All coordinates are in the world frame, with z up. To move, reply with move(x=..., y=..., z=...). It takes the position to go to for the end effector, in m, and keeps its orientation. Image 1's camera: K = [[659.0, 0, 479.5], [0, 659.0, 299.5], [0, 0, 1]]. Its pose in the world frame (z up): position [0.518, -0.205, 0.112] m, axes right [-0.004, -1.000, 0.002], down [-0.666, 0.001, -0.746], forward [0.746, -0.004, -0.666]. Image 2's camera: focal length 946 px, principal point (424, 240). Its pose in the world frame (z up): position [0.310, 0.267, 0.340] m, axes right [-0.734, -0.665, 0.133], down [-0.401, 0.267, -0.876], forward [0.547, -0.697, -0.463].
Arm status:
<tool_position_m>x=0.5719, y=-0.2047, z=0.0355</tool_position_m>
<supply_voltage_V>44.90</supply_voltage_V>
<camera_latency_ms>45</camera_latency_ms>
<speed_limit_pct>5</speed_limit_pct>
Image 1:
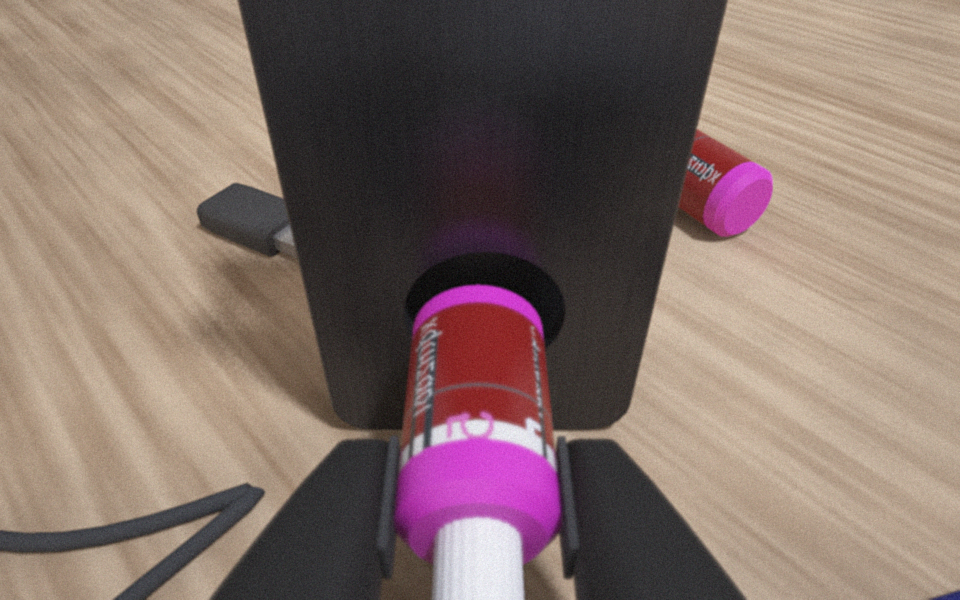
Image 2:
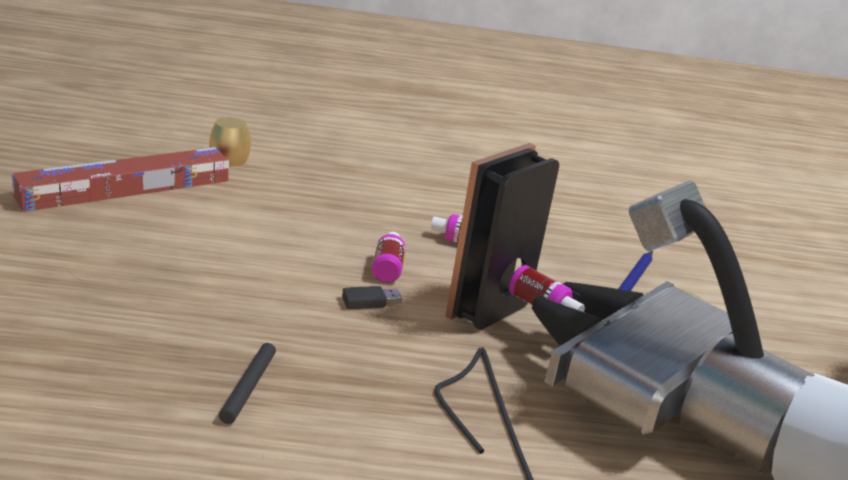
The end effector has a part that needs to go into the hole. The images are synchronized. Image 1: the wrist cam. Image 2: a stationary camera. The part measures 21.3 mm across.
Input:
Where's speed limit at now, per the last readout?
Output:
5%
